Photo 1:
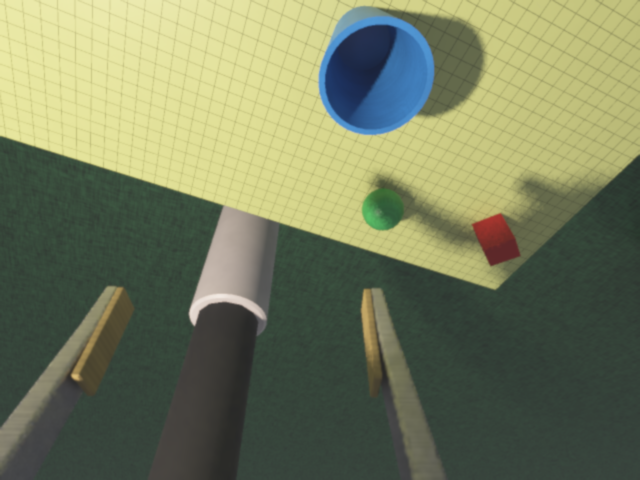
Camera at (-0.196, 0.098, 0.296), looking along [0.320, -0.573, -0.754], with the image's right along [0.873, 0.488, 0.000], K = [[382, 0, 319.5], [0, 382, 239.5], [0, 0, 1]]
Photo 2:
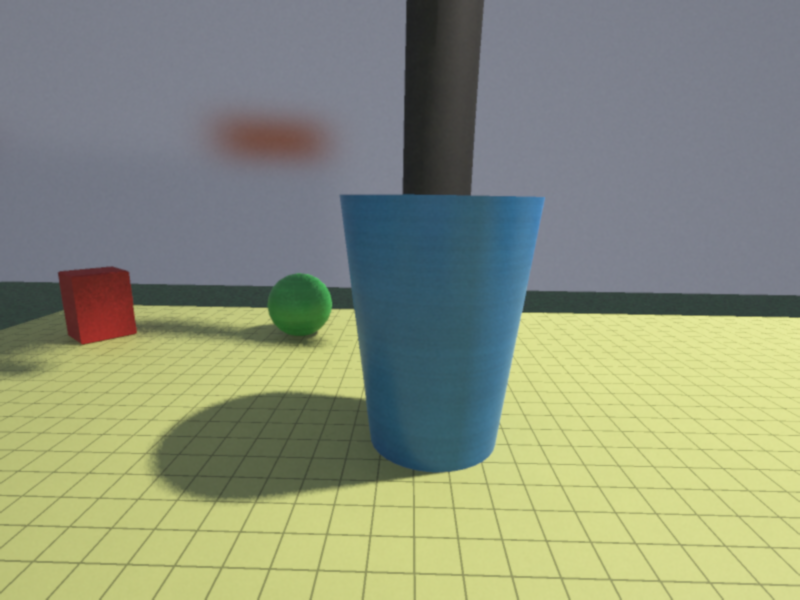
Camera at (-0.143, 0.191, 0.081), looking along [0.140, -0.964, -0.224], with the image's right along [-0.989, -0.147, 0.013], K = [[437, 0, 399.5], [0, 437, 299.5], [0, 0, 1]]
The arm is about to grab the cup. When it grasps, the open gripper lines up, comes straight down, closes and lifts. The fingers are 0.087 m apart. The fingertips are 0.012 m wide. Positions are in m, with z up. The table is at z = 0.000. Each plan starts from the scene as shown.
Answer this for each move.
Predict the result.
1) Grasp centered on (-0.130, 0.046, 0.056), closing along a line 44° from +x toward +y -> It's held firmly, and lifts cleanly.
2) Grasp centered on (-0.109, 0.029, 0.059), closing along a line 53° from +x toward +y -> It slips out as the fingers close.
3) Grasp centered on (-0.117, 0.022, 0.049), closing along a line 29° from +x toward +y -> A finger catches its edge, and pushes it aside.
